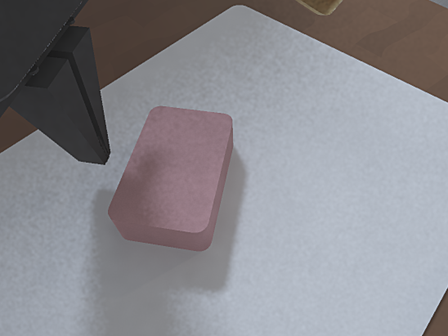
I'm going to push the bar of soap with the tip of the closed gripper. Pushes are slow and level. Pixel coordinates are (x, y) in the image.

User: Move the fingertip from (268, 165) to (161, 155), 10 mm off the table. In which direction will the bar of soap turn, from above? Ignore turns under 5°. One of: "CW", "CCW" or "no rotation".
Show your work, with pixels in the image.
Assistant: In the image, it goes mostly left.
The center of mass is at (178, 173).
The push's line passes above the center of mass.
Pushing left, above the center of mass, turns it counterclockwise.
Answer: CCW
